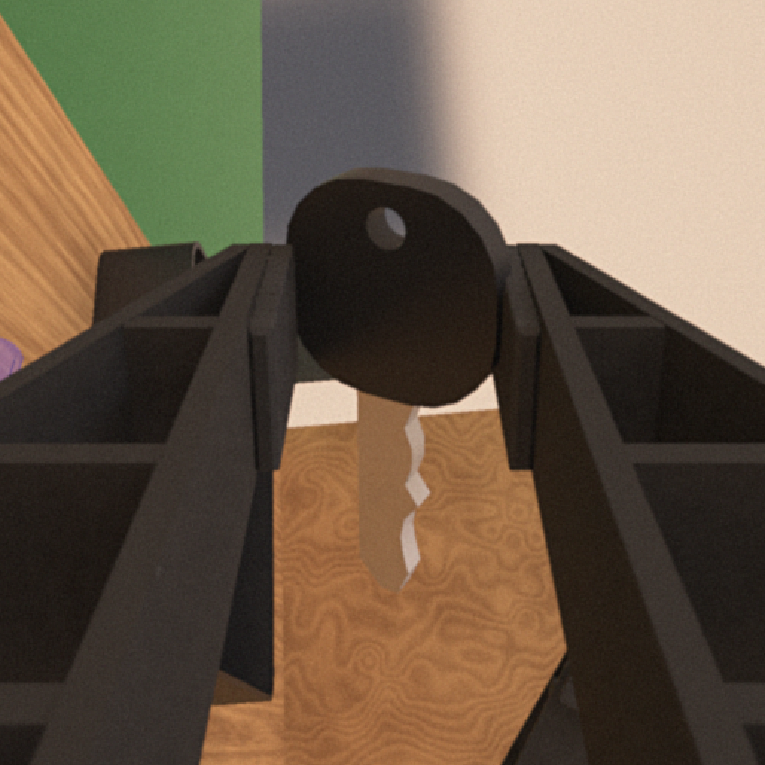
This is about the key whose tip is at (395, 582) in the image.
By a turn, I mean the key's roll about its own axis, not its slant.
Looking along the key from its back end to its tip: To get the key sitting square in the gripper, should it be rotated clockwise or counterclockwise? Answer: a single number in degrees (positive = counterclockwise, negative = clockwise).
28
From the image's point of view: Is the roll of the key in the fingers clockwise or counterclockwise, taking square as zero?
Clockwise
